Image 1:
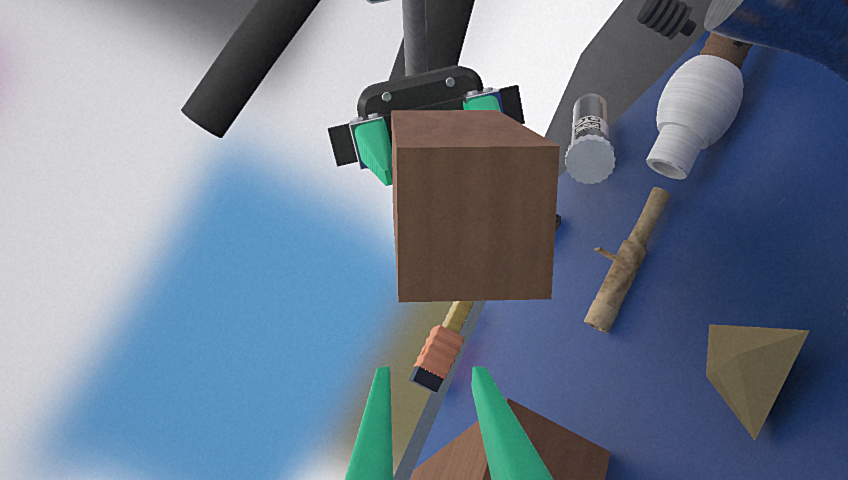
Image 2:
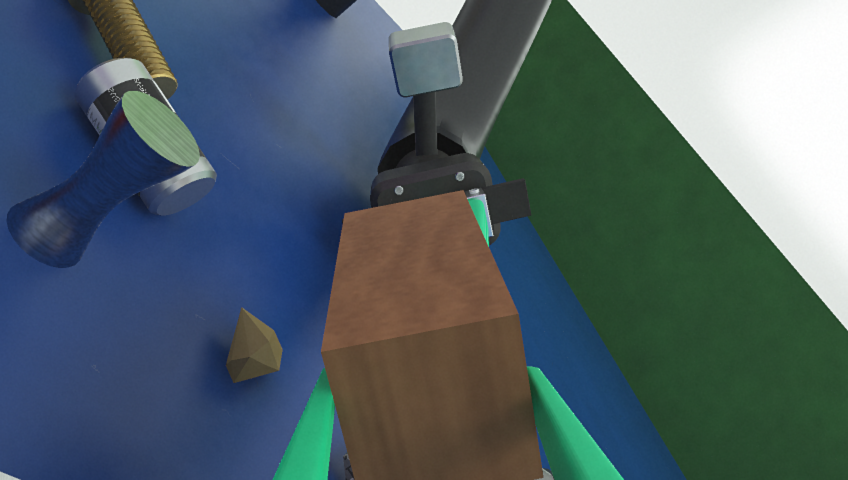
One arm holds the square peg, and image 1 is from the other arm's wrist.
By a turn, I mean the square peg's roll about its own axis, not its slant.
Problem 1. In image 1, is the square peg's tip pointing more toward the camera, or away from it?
toward

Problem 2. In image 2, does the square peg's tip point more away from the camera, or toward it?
away

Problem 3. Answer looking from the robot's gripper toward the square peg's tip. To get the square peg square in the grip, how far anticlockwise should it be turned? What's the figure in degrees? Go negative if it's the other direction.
-12

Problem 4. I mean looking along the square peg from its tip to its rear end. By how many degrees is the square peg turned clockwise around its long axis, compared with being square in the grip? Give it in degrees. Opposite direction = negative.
+12

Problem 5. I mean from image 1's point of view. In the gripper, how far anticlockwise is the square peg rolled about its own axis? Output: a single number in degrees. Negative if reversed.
-12
